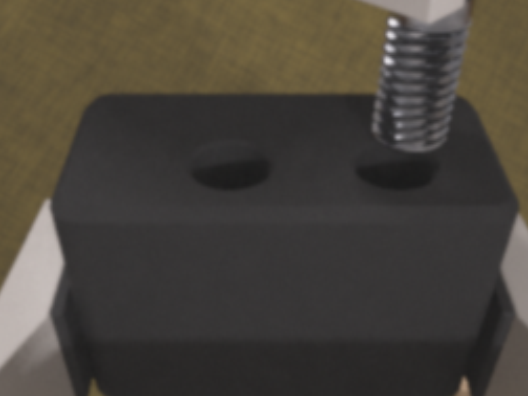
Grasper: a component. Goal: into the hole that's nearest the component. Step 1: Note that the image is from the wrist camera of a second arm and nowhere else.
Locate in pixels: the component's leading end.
(408,134)
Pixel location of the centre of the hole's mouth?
(394,163)
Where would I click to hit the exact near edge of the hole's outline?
(390,186)
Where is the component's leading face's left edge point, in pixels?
(372,130)
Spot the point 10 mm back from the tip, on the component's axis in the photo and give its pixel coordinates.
(420,64)
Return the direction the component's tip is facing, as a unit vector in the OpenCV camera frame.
[0.00, 0.73, 0.68]
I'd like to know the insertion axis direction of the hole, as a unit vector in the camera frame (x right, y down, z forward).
[0.00, 0.73, 0.68]
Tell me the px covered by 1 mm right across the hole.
8.0
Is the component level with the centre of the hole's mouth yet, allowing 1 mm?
yes
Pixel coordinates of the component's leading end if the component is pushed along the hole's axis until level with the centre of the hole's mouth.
(408,136)
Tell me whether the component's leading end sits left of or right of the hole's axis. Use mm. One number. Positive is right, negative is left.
1
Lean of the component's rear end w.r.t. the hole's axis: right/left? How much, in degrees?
0°
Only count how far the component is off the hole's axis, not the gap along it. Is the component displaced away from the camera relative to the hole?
Yes
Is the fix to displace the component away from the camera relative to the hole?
No
